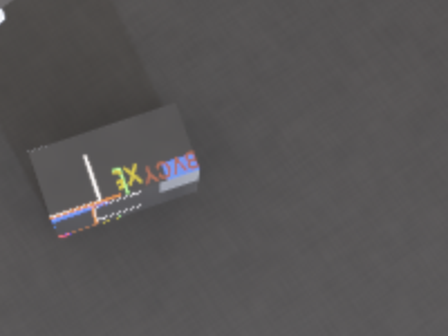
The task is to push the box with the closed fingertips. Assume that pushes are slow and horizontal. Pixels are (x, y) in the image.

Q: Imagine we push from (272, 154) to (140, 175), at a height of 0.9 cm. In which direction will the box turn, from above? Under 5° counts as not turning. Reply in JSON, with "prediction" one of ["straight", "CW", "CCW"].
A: {"prediction": "straight"}
